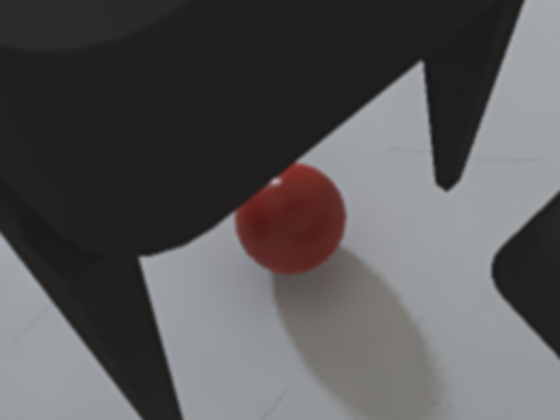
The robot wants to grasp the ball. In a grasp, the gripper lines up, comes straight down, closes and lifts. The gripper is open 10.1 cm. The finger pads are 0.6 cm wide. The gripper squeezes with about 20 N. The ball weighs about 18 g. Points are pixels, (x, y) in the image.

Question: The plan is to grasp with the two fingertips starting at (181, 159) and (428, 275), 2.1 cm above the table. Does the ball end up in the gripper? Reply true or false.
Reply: true
